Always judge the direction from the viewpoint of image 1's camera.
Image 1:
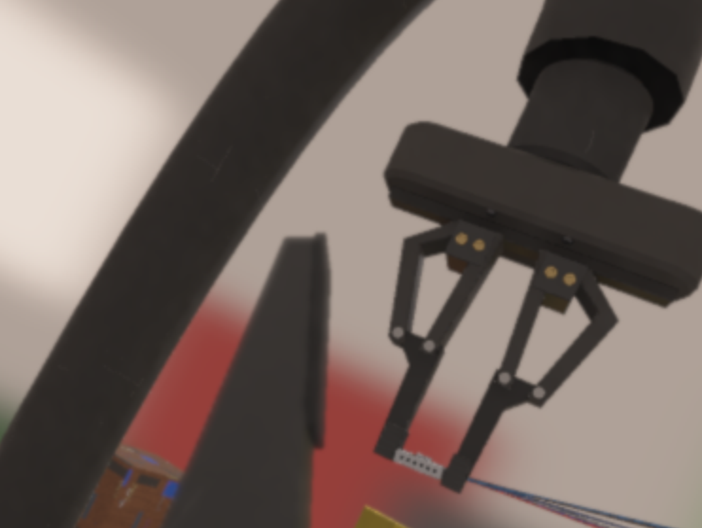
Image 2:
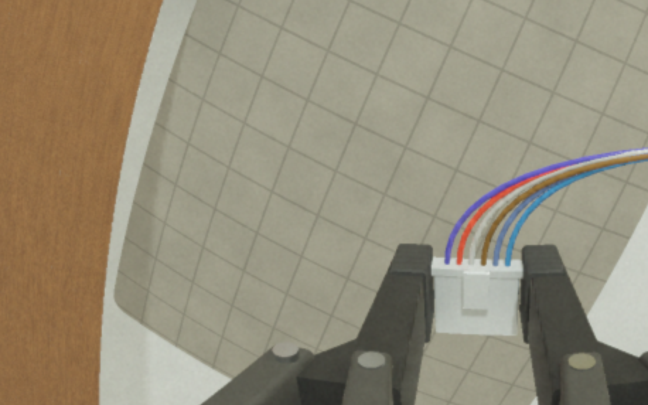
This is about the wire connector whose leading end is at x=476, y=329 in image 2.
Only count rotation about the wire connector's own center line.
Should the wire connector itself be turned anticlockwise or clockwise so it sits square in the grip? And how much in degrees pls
Clockwise, 3°
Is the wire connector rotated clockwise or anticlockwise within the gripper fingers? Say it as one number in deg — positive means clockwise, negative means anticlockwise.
-3
